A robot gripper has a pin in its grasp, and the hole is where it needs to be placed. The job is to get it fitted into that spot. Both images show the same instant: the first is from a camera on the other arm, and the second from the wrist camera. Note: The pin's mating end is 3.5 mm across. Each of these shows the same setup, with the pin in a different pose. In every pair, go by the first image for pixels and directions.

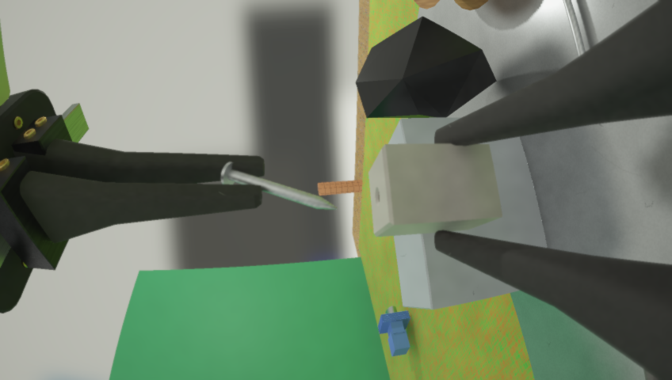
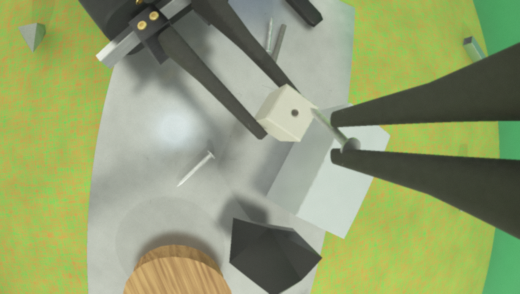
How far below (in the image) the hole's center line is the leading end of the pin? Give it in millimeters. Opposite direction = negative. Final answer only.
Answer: 2.8

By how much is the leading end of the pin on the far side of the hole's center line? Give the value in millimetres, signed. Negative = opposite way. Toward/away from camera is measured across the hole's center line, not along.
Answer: 1.1
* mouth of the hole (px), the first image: (377, 196)

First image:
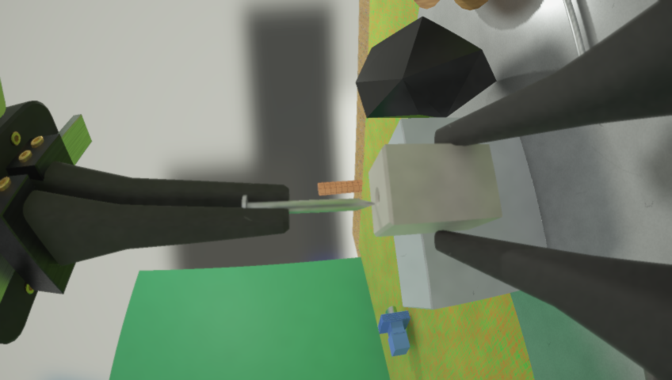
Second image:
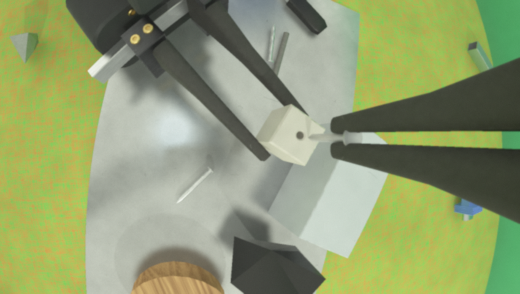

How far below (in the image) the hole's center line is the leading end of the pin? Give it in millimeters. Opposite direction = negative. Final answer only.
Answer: 1.9

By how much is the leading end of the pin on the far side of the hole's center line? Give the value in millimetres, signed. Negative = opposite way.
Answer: 3.4
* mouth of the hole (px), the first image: (377, 196)

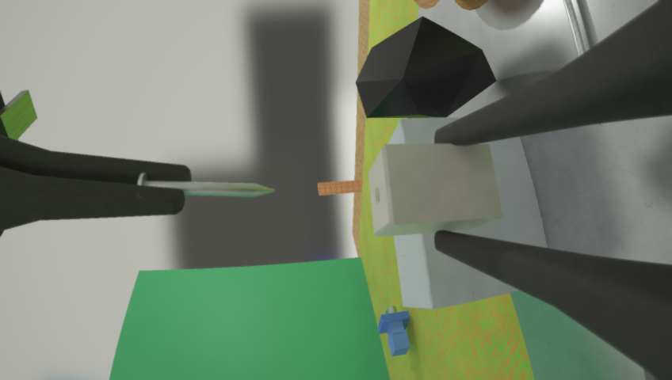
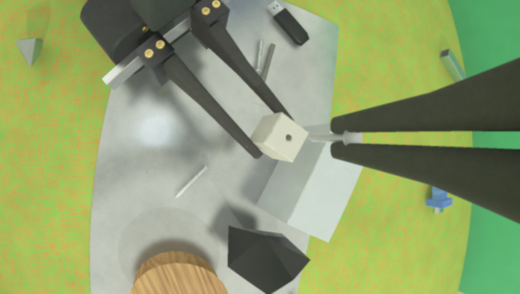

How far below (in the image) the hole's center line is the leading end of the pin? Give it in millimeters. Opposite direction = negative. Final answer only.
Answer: -2.6

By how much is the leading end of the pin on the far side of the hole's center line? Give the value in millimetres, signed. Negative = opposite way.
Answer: -2.4
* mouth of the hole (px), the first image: (377, 196)
